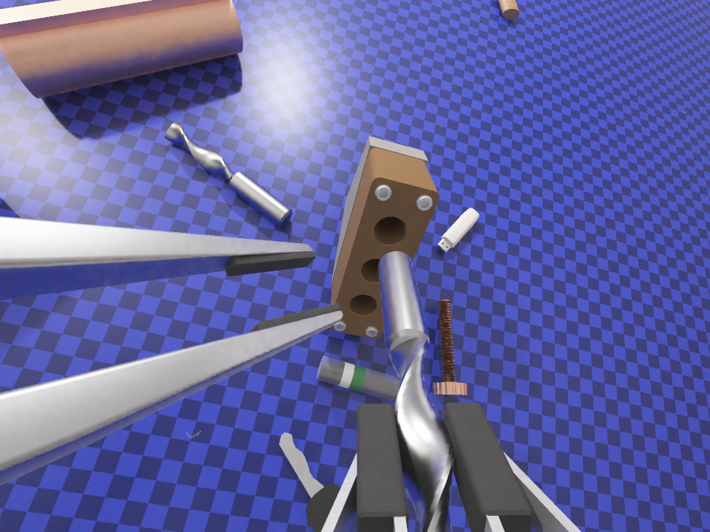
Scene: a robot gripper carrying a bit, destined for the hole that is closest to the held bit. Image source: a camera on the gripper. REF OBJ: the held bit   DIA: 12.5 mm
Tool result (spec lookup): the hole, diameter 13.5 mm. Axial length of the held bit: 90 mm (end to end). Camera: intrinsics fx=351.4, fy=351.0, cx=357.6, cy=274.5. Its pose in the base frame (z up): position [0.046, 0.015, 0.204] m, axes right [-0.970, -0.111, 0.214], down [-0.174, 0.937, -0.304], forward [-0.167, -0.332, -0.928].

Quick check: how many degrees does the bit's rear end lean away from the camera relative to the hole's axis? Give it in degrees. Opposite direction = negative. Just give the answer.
0.0

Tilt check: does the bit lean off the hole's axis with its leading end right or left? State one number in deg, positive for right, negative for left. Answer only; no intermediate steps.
0.0

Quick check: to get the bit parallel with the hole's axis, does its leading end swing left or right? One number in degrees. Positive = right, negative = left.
0.0

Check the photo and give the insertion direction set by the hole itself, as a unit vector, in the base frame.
[-0.02, -0.83, -0.56]

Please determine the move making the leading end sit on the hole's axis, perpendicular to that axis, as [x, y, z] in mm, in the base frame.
[-0.1, 0.1, -0.2]

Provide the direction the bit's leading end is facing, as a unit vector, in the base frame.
[-0.02, -0.83, -0.56]
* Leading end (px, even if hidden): [394, 263]
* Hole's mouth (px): [390, 231]
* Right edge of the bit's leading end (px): [408, 261]
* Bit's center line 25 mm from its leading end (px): [402, 309]
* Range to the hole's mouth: 15.1 cm
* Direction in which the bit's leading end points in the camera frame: [-0.01, -0.60, 0.80]
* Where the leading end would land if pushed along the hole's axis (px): [389, 231]
